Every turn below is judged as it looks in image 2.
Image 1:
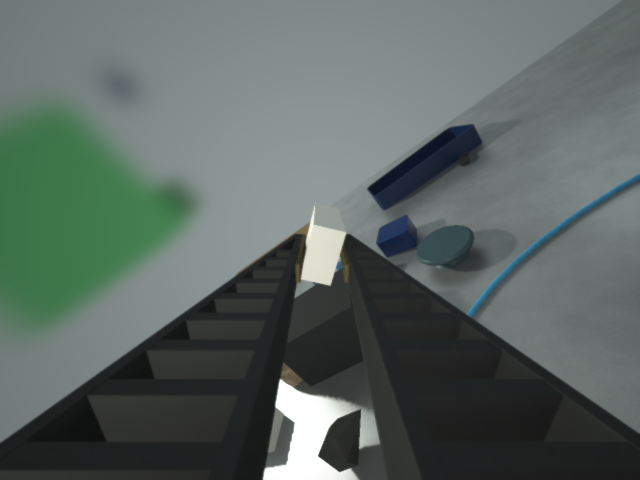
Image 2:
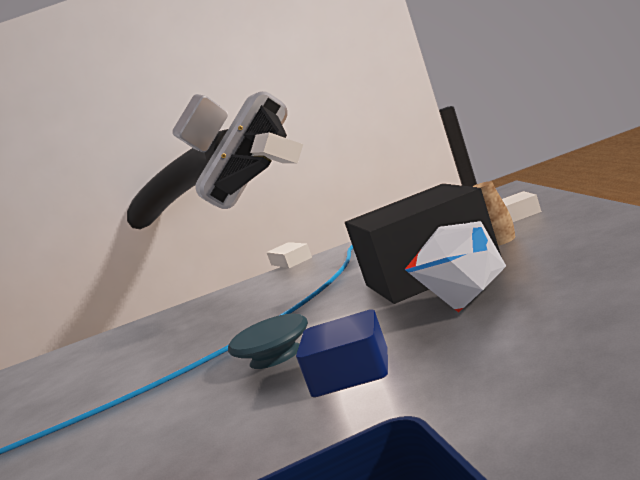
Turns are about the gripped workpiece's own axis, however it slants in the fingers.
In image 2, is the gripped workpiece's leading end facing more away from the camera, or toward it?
Toward
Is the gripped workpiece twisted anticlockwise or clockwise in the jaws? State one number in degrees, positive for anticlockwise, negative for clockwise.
14
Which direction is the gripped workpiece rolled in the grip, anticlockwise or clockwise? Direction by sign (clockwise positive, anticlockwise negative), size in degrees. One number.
-14
